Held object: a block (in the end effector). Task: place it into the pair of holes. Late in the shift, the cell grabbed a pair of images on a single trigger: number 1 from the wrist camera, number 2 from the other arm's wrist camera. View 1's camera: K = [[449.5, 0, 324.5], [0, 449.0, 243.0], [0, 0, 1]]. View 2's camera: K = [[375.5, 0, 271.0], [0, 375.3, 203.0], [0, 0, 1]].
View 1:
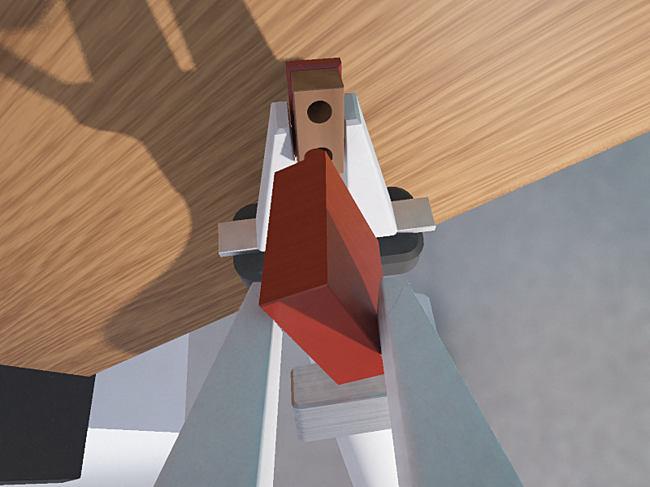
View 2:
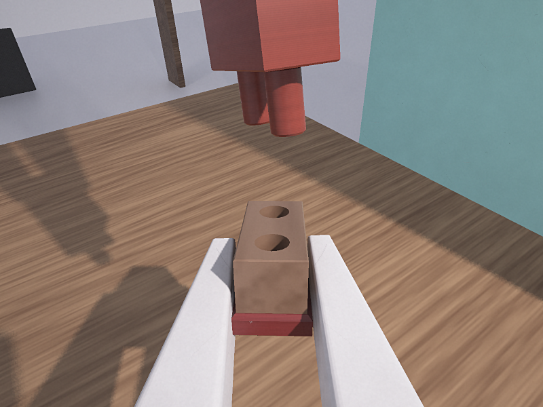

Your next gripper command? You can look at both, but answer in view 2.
Swing the block's back end 6.1 degrees right, pivoting on its tip. Turn it 24.8 degrees clockwise, as seen from its back end. Then push it straight in.

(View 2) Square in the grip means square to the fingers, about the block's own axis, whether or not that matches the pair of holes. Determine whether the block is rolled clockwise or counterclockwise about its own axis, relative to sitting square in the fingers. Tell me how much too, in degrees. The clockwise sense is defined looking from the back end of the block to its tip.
Counterclockwise, 24.8 degrees
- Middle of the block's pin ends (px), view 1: (329, 180)
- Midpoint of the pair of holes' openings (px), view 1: (320, 135)
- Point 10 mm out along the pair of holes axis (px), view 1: (323, 149)
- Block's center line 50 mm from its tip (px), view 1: (332, 289)
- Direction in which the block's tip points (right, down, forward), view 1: [-0.01, -0.71, 0.70]
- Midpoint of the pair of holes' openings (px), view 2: (273, 225)
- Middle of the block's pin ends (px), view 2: (272, 127)
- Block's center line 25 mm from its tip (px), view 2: (260, 25)
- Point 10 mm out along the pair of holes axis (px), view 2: (273, 194)
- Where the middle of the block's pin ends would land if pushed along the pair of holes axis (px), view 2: (273, 225)
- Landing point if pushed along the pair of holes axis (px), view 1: (320, 135)

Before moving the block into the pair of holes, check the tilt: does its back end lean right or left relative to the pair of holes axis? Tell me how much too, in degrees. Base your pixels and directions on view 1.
Left, 6.0 degrees

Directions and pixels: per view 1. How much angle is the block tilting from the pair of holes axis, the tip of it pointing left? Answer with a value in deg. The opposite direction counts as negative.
-6.0
